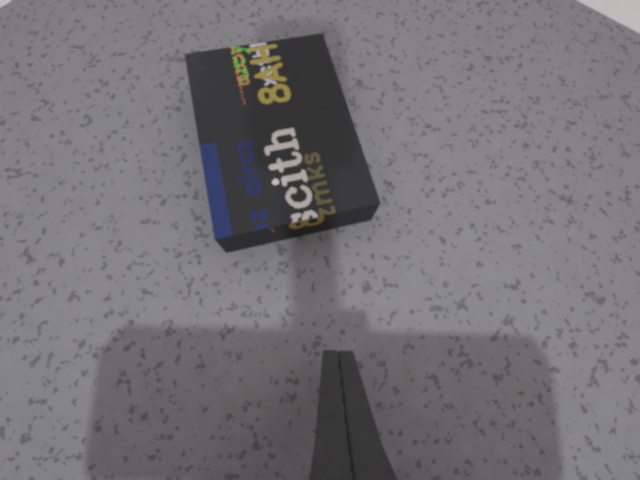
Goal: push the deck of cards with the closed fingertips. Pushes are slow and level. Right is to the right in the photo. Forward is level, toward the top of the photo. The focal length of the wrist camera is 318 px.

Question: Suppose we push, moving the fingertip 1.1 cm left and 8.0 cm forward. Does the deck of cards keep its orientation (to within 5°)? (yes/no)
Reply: no

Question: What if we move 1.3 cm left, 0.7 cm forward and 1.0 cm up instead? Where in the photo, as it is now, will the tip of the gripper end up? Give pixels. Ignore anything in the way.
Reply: (294, 347)
